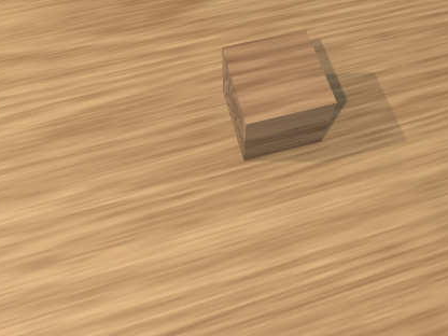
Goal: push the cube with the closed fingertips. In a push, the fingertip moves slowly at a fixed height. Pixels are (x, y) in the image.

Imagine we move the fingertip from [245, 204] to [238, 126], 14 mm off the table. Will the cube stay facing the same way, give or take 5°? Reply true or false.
false

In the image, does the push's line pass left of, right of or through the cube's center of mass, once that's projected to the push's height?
Left of it

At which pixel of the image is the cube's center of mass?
[274, 96]
